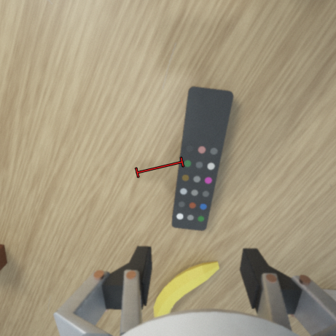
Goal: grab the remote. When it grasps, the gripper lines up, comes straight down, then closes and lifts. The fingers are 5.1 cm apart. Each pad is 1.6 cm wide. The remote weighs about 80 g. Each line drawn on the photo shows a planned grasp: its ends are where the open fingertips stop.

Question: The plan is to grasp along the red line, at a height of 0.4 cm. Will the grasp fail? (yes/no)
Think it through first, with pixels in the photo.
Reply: Open fingertips: [137, 172] and [182, 161]
Way in: a finger hits the remote at [184, 172].
Answer: yes
